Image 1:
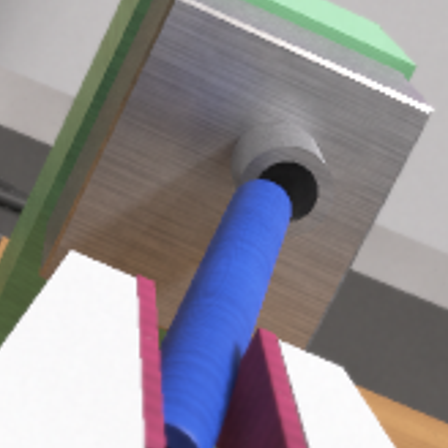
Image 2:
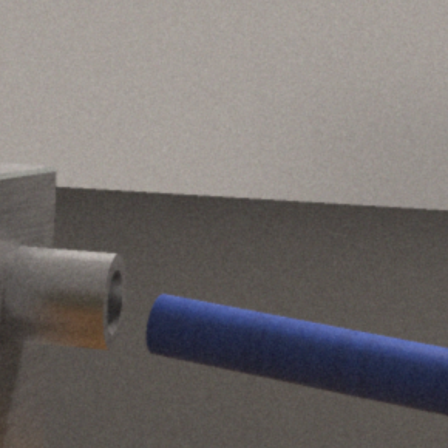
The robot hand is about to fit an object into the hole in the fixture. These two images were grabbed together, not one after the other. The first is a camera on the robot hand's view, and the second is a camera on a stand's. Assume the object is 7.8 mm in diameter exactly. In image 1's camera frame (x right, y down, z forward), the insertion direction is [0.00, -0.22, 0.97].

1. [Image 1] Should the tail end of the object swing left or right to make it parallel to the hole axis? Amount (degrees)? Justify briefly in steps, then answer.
Leading end at [260, 209]
50 mm back along its center line: [200, 358]
If it were straight, that would be at [309, 369]
The difference has a component of 100.1 px left
At about 10.67 px/mm, that's 100.1 / 10.67 = 9.4 mm
Its tail end leans asin(9.4 / 50) = 11° that way, so its leading end points right
Answer: Right, 11°
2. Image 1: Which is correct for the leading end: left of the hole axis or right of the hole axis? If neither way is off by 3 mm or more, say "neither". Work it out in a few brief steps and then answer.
Leading end at [260, 209], hole at [286, 192]
Gap along the axis ≈ 6.7 mm
Pushed straight in, it lands at [255, 193]
Its miss has a component of 29.3 px left
Scale that way ≈ 7.69 px/mm
Offset = 29.3 / 7.69 = 3.8 mm
Answer: Left
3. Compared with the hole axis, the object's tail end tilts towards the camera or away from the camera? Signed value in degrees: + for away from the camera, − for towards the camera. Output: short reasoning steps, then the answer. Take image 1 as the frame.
Leading end at [260, 209]
50 mm back along its center line: [200, 358]
If it were straight, that would be at [309, 369]
The difference has a component of 38.9 px towards the camera
At about 9.93 px/mm, that's 38.9 / 9.93 = 3.9 mm
Its tail end leans asin(3.9 / 50) = 4° that way, so its leading end points away from the camera
Answer: -4
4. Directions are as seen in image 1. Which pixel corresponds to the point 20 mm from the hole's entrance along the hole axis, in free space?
[304, 241]
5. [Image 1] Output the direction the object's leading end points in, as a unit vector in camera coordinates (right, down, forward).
[0.20, -0.21, 0.96]
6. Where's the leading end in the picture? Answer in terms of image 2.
[158, 324]
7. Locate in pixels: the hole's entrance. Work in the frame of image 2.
[114, 302]
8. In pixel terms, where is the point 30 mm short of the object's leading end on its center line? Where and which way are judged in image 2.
[389, 370]
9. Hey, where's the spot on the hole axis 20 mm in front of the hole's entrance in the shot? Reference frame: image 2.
[268, 315]
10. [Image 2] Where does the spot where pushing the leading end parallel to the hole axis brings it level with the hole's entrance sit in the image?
[107, 319]
